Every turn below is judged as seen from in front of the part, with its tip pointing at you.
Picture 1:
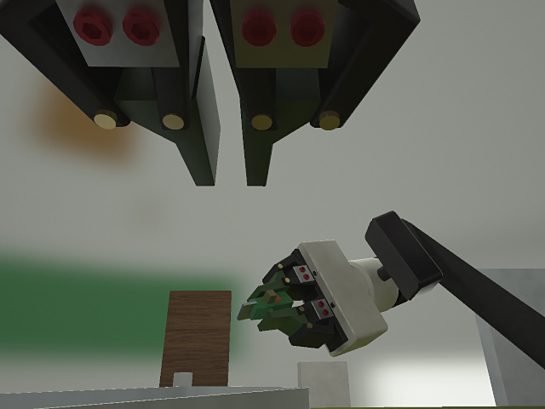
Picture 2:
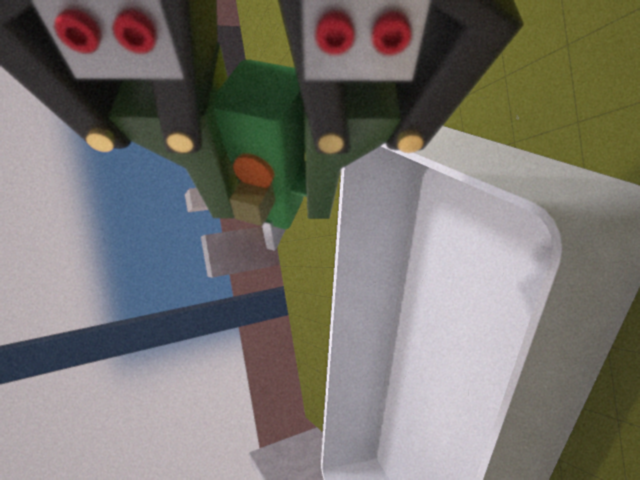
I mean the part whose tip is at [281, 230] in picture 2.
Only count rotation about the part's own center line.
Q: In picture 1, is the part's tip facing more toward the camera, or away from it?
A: toward

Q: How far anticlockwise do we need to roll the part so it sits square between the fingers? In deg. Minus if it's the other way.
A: -19
